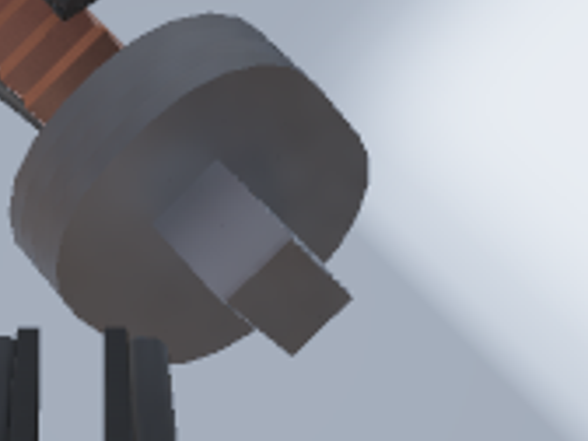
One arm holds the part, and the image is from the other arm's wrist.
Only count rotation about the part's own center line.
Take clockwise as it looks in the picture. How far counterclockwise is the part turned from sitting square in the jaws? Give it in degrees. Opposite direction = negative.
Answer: +19
